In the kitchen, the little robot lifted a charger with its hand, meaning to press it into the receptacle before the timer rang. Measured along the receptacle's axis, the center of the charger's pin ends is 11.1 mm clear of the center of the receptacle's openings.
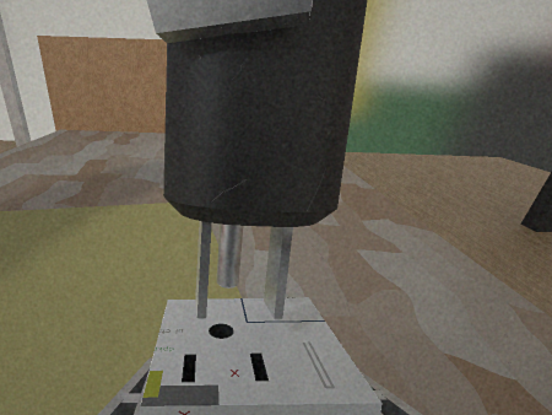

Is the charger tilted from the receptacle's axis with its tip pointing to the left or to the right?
left

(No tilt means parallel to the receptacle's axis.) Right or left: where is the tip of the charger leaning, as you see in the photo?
left

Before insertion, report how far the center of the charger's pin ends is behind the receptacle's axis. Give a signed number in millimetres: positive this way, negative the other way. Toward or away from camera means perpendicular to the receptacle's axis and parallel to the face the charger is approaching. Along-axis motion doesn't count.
+0.2

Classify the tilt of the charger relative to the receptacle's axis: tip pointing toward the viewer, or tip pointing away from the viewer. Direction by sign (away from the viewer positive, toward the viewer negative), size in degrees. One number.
-2

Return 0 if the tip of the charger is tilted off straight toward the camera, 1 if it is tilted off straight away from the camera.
0

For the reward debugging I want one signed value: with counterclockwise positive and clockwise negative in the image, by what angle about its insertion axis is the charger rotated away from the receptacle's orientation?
5°

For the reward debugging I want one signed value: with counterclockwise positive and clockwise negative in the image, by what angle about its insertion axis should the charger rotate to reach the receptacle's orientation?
-5°

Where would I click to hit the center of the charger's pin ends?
[231, 297]

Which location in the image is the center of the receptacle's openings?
[222, 348]

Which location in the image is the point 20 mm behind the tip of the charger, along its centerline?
[239, 193]

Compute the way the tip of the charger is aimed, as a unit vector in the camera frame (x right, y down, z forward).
[-0.05, 0.98, 0.20]

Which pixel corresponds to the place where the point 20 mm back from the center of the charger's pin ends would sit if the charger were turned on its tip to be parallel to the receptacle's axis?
[231, 193]

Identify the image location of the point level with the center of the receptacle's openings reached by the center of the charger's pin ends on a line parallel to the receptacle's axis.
[232, 348]
